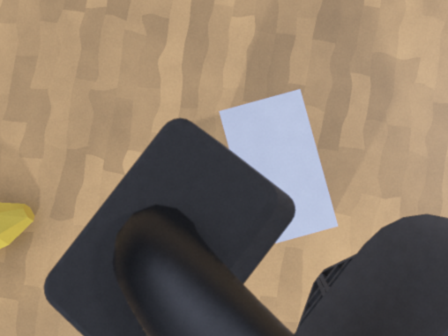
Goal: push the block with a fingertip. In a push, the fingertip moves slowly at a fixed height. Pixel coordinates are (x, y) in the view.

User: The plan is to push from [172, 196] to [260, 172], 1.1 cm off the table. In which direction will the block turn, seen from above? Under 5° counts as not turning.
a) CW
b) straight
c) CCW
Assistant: b
